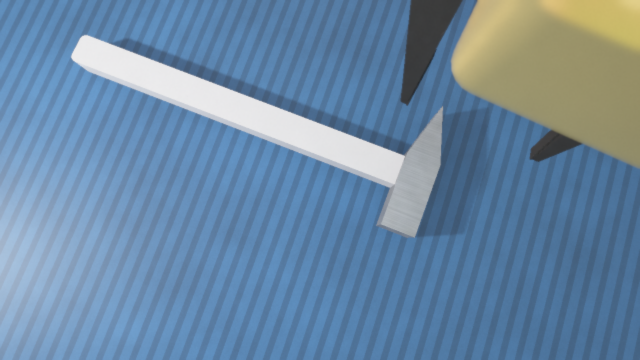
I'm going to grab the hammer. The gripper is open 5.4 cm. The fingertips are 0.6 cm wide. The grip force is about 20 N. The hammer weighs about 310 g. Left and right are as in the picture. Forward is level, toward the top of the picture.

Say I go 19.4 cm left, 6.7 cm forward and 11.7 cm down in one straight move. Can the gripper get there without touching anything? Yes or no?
No
